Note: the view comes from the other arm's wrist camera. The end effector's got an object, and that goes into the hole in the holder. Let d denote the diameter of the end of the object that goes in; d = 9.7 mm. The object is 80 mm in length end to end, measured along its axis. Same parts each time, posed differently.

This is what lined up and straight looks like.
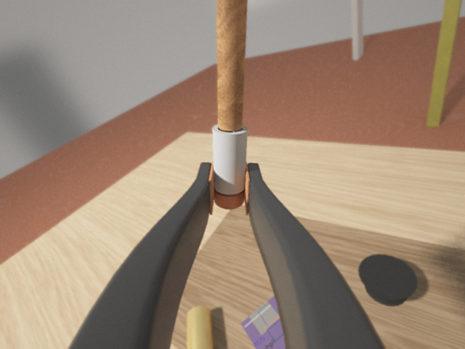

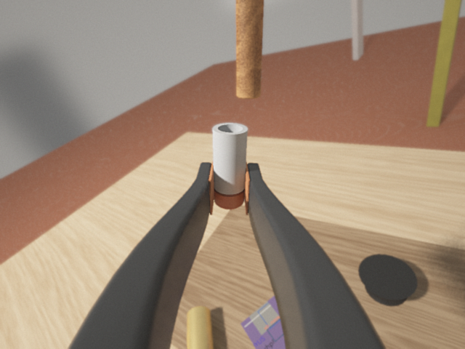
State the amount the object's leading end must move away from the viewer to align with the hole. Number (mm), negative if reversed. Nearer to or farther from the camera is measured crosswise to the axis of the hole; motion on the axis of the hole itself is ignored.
-8
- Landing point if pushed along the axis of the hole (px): (247, 122)

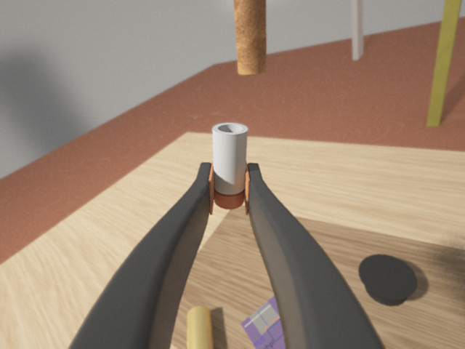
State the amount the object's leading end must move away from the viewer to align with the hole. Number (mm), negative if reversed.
+4
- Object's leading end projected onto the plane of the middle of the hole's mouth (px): (249, 132)

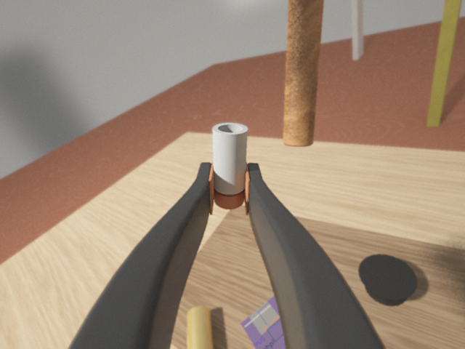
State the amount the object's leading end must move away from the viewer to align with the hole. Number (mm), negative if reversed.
+15
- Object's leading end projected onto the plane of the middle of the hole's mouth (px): (297, 147)

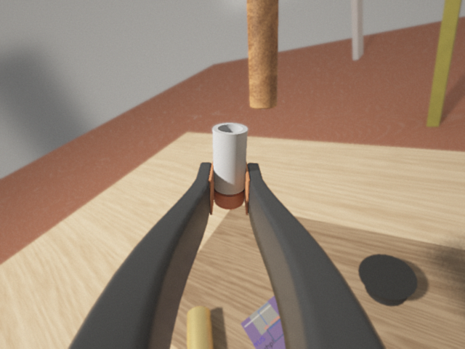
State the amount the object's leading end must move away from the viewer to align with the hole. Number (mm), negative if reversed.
+5
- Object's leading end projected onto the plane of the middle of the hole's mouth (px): (261, 133)

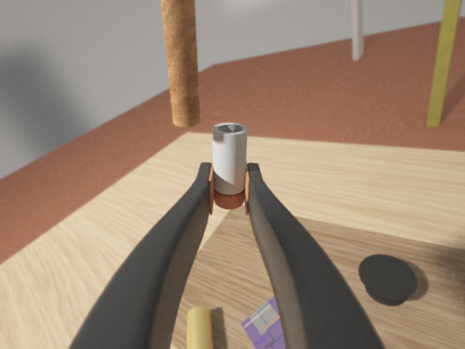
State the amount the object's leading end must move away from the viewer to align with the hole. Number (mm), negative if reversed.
+6
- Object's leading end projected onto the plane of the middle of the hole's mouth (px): (188, 133)

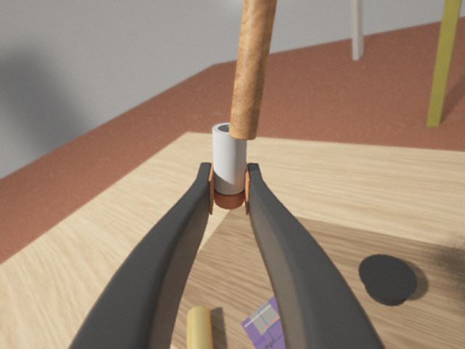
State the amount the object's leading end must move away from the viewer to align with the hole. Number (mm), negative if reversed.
+12
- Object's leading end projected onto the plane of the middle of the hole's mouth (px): (242, 140)
